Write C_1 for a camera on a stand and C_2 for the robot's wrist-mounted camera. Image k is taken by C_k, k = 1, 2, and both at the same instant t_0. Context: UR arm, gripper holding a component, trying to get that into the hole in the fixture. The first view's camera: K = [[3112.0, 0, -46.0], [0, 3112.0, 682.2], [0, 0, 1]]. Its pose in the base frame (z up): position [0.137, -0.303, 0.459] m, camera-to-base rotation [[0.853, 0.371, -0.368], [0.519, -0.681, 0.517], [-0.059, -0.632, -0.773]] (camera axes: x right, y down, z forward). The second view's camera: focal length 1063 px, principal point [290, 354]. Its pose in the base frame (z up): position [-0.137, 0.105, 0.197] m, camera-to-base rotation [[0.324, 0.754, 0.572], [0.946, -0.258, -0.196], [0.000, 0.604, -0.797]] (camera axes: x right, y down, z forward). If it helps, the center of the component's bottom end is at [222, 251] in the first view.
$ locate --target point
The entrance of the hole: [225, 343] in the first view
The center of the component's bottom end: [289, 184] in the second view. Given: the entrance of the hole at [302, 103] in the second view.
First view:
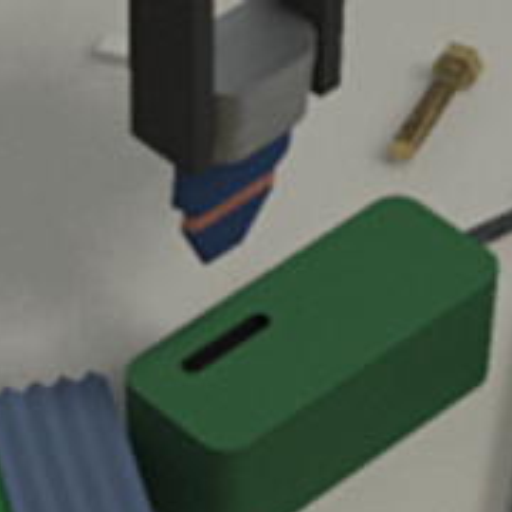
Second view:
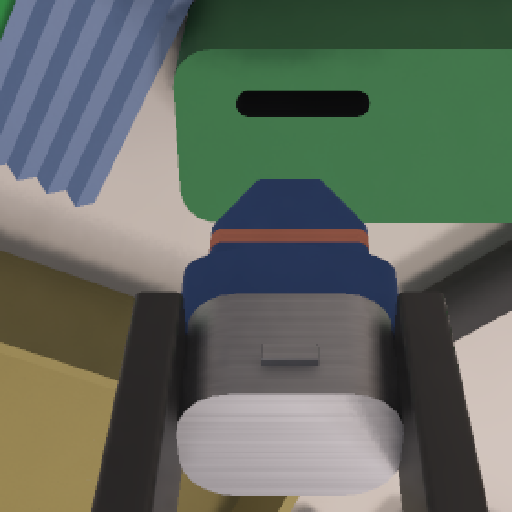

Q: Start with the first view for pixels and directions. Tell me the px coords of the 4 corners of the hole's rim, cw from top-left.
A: [175, 364], [258, 309], [275, 322], [192, 377]
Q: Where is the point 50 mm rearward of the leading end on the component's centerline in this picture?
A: [244, 54]
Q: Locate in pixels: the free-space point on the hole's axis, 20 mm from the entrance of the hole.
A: [226, 267]
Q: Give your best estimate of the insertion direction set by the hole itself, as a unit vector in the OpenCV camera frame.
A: [0.06, 0.63, 0.77]
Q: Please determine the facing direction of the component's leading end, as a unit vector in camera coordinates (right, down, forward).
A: [-0.01, 0.57, 0.82]
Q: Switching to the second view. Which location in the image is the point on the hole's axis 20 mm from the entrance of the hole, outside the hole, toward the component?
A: [304, 158]
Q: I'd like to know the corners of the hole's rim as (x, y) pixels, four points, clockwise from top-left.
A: [236, 90], [369, 90], [368, 117], [237, 117]
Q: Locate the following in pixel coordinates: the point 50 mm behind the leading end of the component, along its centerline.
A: [290, 433]
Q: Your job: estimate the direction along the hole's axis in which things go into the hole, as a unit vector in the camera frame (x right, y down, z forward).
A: [0.00, -0.60, 0.80]
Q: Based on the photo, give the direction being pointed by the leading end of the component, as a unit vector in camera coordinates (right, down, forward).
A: [0.00, -0.68, 0.73]
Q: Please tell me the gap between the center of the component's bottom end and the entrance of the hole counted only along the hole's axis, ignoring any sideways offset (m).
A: 0.0264 m
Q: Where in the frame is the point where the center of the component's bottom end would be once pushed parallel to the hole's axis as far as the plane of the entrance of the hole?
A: [289, 109]
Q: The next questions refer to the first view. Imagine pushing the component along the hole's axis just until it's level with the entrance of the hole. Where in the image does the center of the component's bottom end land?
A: [221, 351]
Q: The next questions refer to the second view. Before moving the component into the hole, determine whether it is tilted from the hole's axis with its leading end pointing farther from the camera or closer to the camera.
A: closer
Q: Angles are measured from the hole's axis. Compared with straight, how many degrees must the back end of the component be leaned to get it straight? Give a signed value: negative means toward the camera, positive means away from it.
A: -6°
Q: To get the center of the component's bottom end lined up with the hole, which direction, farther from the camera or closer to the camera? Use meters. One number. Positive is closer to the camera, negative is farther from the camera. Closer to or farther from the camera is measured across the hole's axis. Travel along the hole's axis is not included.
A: 0.0010
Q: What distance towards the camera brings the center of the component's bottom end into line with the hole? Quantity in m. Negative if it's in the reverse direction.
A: 0.0010
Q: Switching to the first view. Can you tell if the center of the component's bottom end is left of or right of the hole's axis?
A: left
